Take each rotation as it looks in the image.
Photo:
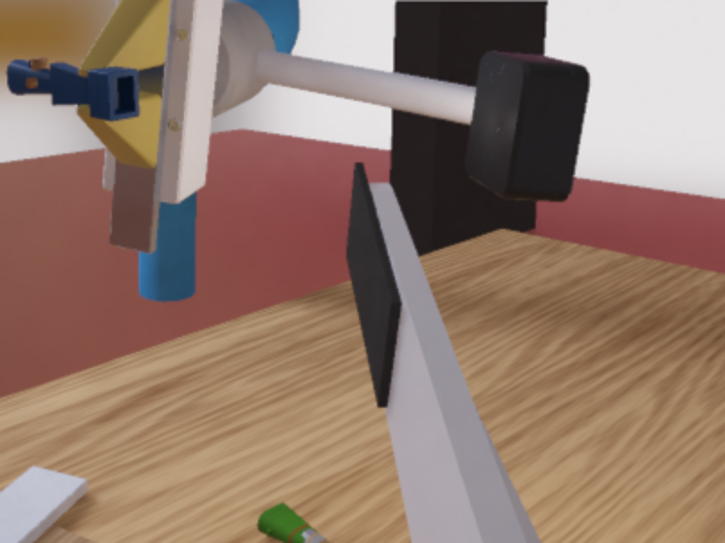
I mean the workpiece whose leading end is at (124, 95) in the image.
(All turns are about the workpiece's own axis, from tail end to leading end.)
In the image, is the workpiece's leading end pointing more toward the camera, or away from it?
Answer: toward
